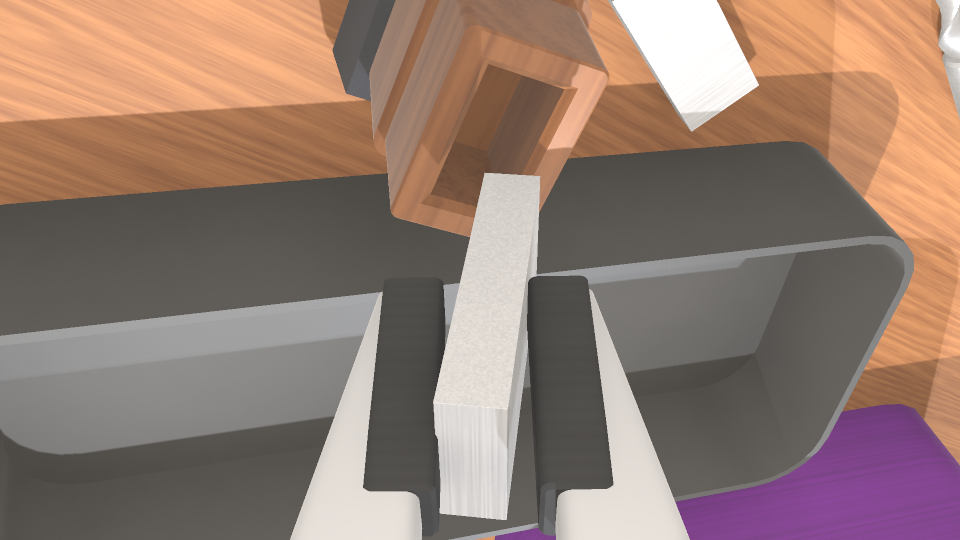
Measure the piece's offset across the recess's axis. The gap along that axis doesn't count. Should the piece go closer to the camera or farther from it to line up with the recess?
Closer
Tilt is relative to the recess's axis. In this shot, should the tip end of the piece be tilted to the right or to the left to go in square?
It should be tilted to the left.
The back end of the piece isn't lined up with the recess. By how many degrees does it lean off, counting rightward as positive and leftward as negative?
-14°
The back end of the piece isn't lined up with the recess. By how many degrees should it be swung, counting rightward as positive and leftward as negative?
+14°
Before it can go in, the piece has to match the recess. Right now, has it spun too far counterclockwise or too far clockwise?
counterclockwise
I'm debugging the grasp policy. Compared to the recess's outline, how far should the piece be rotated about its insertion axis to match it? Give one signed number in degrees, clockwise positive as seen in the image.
23°
